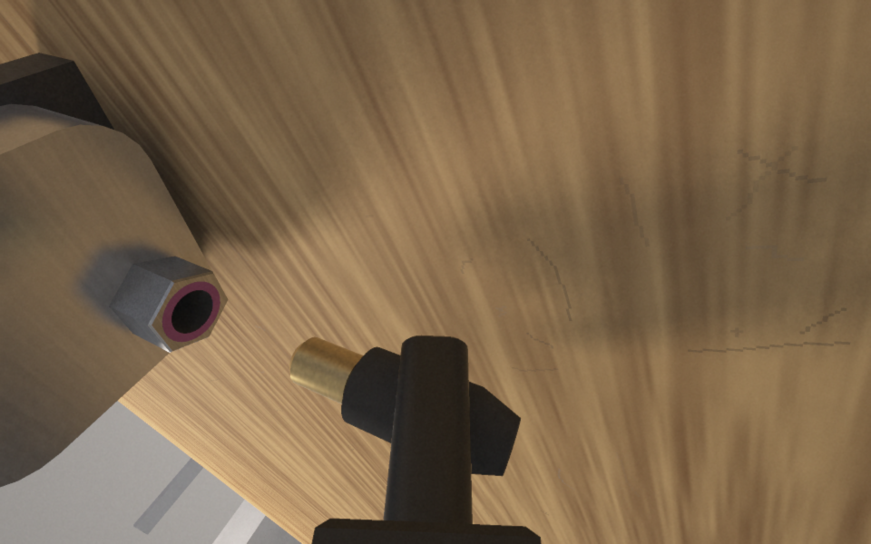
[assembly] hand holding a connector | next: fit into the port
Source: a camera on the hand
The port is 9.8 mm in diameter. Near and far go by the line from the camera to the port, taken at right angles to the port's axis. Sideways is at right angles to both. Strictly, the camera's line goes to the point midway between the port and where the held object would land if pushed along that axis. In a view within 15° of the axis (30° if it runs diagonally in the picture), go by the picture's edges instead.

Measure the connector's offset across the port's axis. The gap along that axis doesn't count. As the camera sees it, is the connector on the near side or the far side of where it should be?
the near side
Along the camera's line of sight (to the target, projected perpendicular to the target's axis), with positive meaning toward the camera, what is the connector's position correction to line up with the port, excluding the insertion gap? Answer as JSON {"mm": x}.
{"mm": -2}
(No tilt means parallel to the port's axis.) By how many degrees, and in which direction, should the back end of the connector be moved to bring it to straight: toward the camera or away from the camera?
2°, away from the camera
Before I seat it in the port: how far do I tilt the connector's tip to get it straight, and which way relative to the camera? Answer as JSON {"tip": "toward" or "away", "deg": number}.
{"tip": "toward", "deg": 2}
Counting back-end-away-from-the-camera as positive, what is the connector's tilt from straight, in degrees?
-2 degrees
